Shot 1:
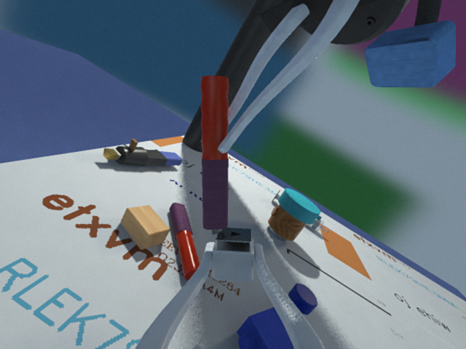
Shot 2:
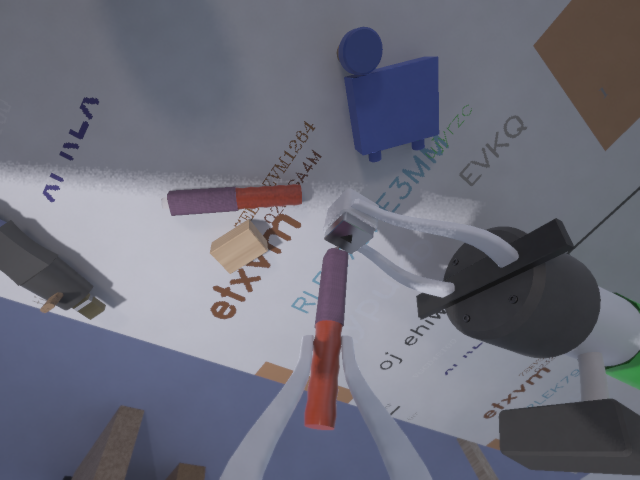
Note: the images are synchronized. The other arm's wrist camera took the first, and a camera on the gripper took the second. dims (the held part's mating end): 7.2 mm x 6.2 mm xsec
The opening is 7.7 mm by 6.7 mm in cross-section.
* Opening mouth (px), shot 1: (234, 233)
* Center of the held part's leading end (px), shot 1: (215, 232)
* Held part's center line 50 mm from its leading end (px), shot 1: (214, 149)
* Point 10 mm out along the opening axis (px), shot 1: (235, 218)
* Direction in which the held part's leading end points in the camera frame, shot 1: [-0.02, 0.97, 0.24]
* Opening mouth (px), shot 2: (347, 238)
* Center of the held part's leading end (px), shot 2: (336, 249)
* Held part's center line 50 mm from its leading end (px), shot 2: (327, 335)
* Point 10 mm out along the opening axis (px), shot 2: (345, 252)
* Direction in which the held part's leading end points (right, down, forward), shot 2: [0.11, -0.79, 0.60]
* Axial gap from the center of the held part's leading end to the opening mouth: 0.4 mm
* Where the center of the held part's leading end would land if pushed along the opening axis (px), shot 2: (336, 248)
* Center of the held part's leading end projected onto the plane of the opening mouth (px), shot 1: (215, 232)

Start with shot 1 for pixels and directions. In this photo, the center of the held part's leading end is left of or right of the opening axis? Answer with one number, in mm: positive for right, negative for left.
-11.7

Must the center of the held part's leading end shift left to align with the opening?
No

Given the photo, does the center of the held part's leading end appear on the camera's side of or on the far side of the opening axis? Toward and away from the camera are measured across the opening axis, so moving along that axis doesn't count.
Far side

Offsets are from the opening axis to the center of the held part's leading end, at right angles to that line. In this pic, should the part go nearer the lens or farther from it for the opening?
Nearer

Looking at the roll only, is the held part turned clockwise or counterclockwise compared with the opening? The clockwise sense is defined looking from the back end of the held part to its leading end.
Counterclockwise

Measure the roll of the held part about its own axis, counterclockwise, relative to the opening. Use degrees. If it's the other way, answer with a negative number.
13

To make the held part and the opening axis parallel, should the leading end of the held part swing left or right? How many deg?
Left, 1°

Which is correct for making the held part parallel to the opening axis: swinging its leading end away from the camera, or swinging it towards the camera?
Towards

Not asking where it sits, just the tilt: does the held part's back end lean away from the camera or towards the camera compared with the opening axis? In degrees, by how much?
Towards, 5°

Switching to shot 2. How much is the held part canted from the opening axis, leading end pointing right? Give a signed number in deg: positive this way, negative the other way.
-4

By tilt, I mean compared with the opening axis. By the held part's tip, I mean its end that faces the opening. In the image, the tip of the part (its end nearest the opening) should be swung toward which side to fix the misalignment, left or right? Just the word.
right
